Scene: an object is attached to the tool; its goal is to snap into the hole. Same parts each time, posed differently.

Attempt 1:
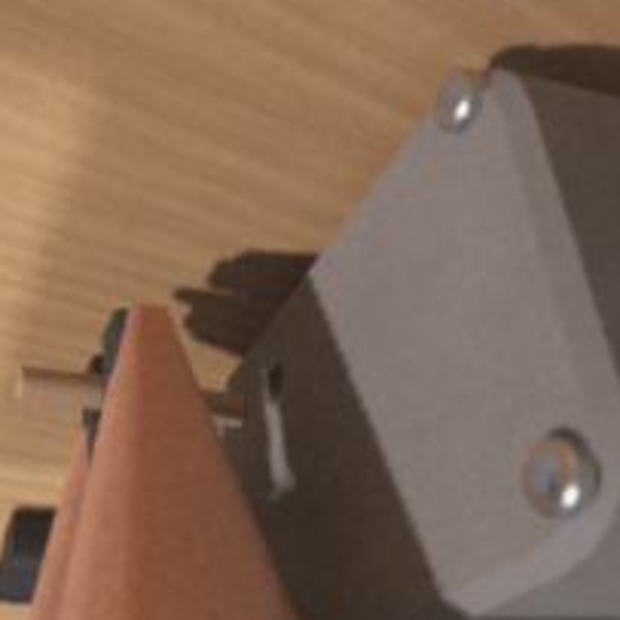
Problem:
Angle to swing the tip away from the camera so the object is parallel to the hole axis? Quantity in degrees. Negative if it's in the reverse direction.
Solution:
0
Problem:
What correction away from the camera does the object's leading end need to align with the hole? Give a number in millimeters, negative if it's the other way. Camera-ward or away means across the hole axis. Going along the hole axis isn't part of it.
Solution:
2
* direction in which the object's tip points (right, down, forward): [0.95, 0.13, 0.28]

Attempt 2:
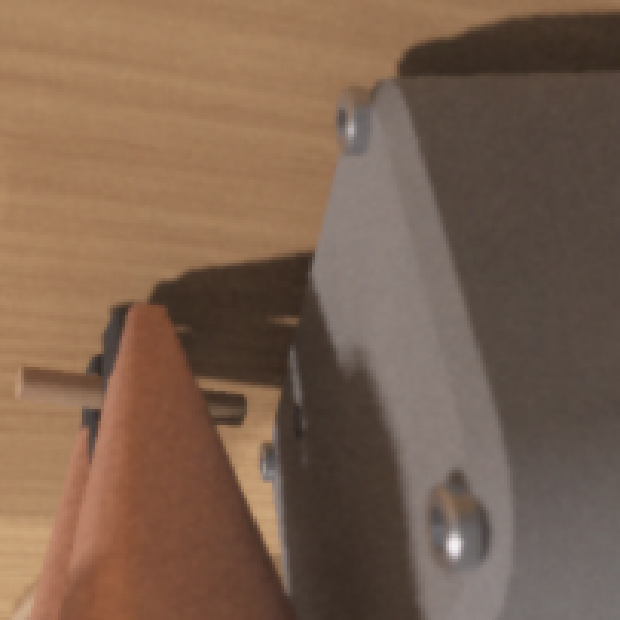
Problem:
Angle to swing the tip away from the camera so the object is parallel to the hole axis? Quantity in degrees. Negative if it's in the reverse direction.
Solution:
-14
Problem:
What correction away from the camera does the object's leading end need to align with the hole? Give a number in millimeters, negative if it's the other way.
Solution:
-1
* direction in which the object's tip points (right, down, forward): [0.95, 0.13, 0.28]

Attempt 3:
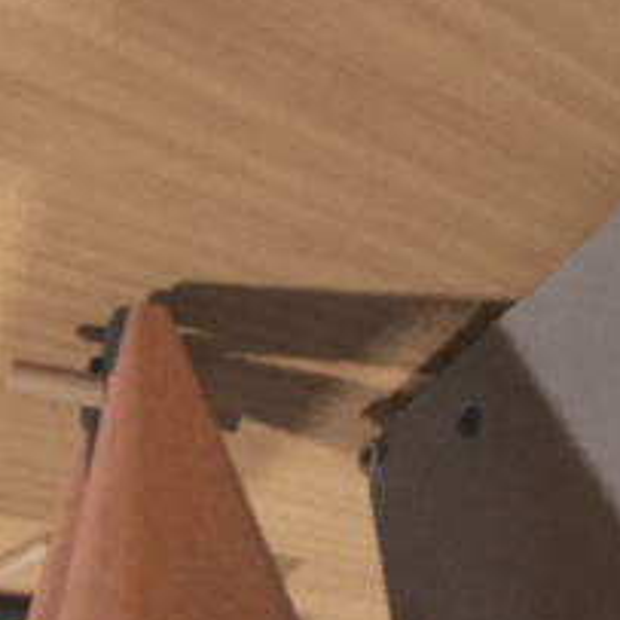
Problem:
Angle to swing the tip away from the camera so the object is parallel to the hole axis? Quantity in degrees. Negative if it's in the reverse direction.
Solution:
12
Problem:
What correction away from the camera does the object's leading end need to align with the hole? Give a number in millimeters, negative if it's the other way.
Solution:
-6
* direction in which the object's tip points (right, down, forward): [0.98, 0.19, 0.07]

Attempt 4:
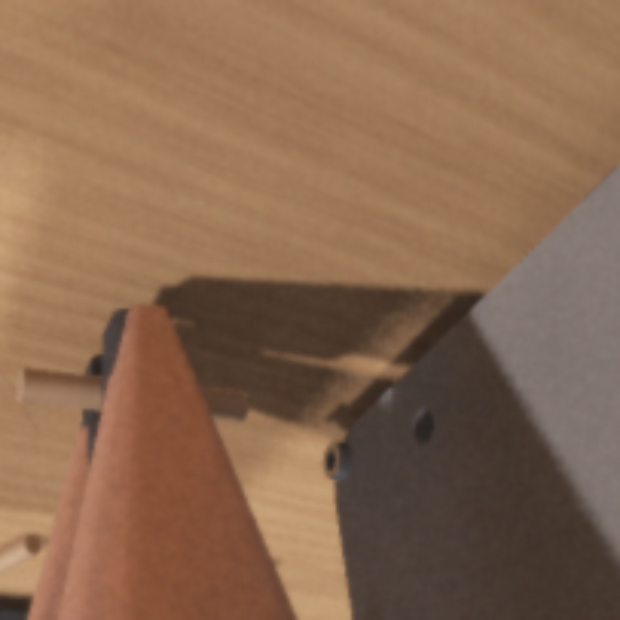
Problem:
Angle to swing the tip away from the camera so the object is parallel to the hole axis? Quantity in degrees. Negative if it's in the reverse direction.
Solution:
0
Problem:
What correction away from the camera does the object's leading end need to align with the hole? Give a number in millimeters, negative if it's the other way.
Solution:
-4
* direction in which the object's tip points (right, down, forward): [0.95, 0.11, 0.29]

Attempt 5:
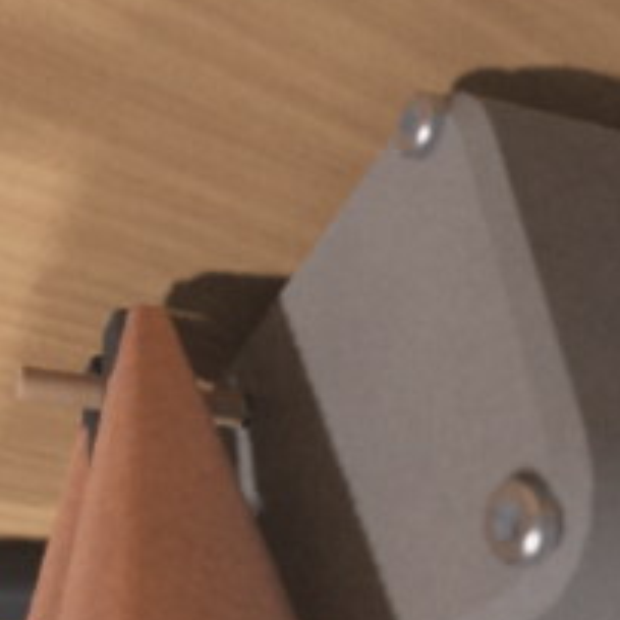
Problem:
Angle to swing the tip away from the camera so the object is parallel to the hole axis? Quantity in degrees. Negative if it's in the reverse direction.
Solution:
0
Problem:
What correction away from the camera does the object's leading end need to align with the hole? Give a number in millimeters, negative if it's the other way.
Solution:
0
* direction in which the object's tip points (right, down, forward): [0.95, 0.13, 0.28]
